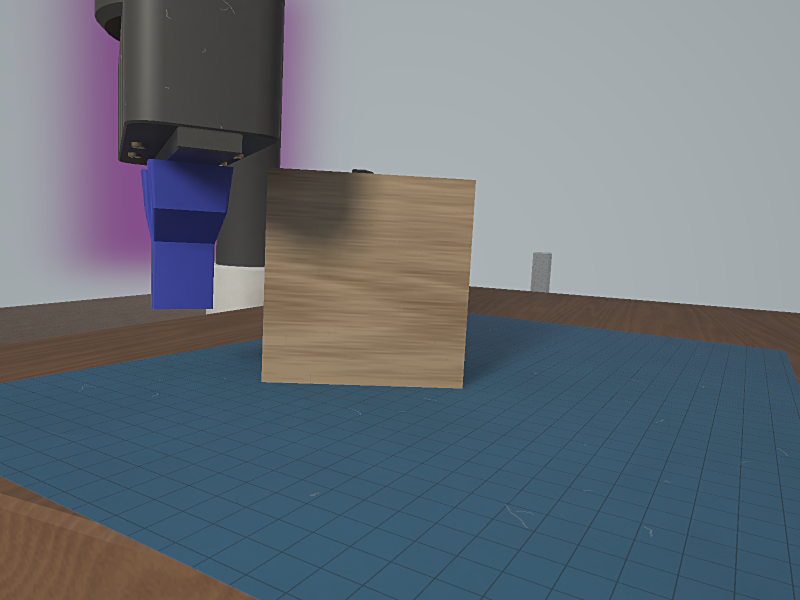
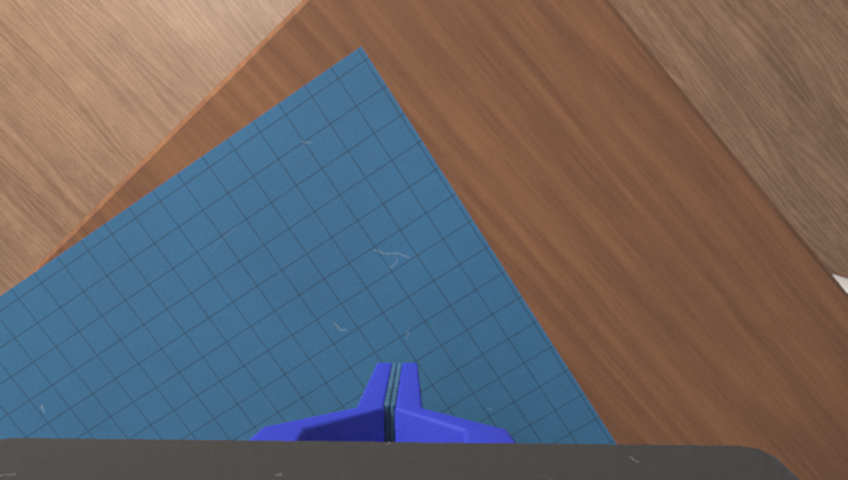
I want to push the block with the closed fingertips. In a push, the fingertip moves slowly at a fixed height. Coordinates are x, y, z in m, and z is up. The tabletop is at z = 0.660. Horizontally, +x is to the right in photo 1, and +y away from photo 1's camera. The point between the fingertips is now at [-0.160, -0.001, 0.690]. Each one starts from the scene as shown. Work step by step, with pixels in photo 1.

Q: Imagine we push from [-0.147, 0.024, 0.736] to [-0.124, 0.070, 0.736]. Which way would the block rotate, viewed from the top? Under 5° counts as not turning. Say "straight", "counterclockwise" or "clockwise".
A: Center of mass: [366, 276]
Path: [235, 196] to [305, 204]
Looking along the push, its line passes 0.047 m left of the center of mass.
Pushing on the left turns it clockwise.
Answer: clockwise

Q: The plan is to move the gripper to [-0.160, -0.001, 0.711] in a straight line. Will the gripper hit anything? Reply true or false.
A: Path of the gripper's tip: [181, 307] to [182, 252]
Height above the table: 0.030 m to 0.051 m
Nothing is in the way.
Answer: false
